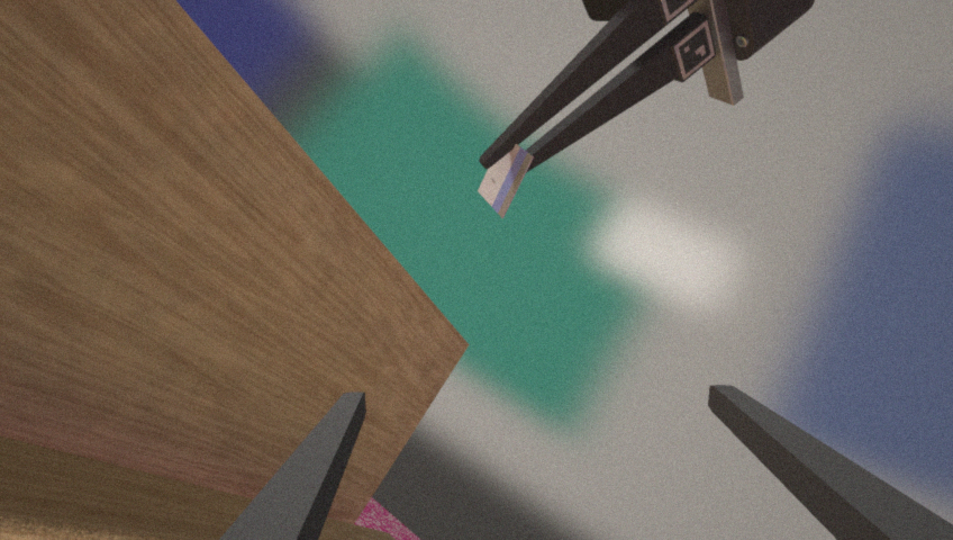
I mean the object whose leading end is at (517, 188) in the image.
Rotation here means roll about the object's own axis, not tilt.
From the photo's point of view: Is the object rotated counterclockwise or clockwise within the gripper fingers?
Counterclockwise
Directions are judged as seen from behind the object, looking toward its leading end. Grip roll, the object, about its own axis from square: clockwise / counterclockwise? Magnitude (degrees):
Clockwise, 30.2°
